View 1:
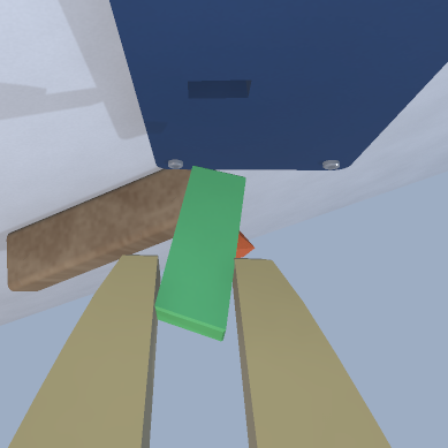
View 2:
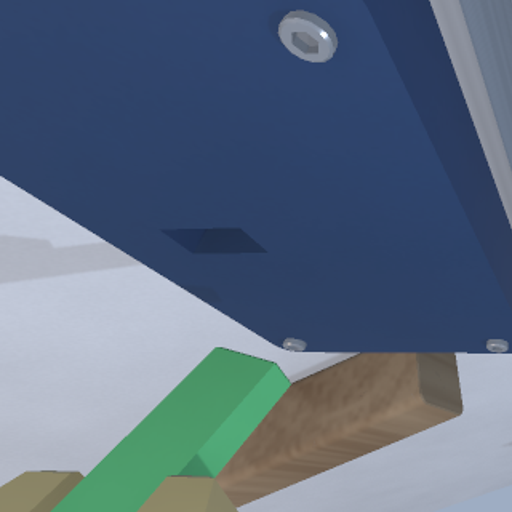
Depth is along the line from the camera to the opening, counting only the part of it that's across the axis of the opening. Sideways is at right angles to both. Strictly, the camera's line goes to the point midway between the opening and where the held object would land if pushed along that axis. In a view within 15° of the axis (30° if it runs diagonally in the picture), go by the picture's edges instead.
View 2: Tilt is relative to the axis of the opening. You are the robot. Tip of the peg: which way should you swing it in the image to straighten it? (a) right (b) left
b
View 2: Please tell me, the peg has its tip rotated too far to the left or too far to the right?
Too far to the right.
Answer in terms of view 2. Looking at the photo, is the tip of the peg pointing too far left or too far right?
It's pointing too far right.
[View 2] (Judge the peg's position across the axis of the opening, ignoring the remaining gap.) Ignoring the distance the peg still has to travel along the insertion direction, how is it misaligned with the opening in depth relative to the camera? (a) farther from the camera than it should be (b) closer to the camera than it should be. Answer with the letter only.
a
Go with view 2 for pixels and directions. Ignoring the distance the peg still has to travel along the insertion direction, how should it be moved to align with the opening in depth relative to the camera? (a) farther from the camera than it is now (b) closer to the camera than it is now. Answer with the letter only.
b
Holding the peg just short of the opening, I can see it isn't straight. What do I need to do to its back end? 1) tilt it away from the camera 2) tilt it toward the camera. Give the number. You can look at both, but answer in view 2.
1
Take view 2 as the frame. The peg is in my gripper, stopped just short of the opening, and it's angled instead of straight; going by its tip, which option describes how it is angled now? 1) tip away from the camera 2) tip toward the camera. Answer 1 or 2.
1
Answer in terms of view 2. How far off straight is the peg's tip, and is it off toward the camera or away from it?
1.7°, away from the camera
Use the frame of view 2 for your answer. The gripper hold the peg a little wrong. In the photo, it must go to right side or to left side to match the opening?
Left side
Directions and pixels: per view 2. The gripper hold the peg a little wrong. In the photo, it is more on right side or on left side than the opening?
Right side
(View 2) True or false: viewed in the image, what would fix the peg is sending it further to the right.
False
